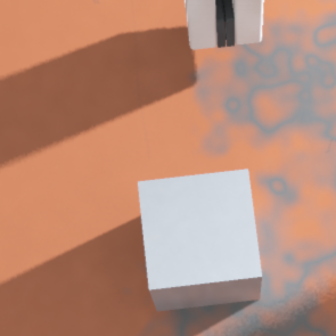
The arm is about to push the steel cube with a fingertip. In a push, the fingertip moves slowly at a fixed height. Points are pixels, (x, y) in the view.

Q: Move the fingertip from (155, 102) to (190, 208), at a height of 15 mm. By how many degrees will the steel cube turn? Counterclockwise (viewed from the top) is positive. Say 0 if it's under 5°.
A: 0
